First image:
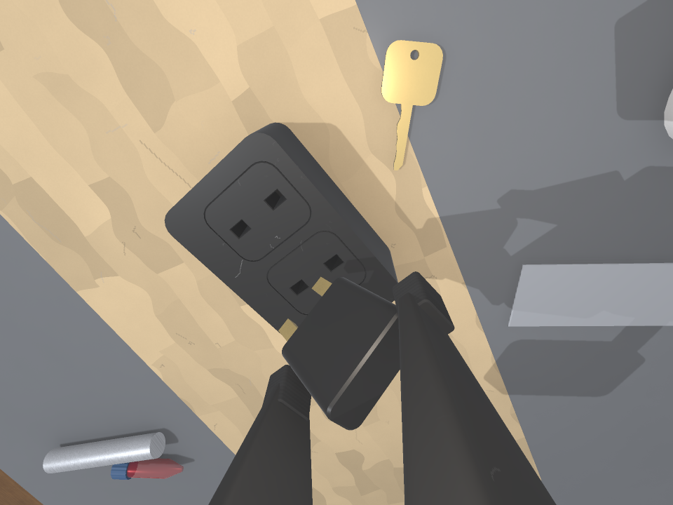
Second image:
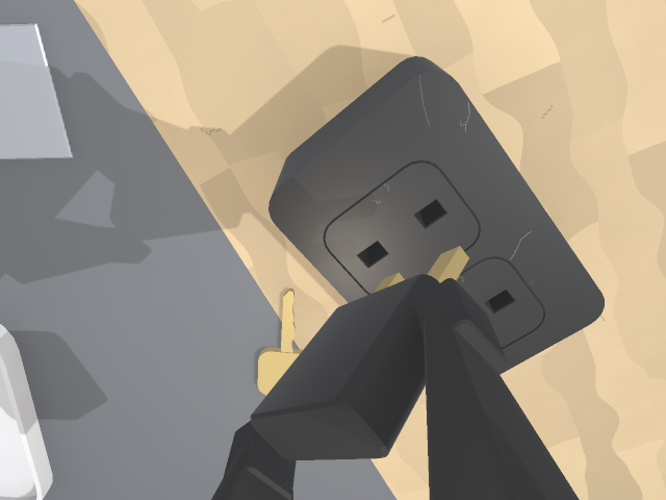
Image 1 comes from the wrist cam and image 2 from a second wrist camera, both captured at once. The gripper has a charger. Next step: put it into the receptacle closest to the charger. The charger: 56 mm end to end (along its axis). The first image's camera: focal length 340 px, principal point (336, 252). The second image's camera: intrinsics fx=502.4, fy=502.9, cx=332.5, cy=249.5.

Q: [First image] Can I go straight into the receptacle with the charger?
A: Not yet. Tilt the charger's rear end 26° left and 19° farther from the camera, pivoting on its tip. Twist it 3° clockwise, as seen from its rear end. Shift the charger 3.6 mm right and 1.7 mm closer to the camera. Then guide it straight in.
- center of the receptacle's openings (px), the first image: (316, 275)
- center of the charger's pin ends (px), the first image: (302, 305)
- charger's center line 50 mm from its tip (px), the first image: (367, 360)
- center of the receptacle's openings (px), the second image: (401, 234)
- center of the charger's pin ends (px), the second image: (424, 268)
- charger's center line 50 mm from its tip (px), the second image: (325, 412)
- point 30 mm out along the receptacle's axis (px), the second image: (412, 284)
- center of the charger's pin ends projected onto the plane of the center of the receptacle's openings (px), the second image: (414, 232)
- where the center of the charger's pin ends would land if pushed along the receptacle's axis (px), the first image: (308, 277)
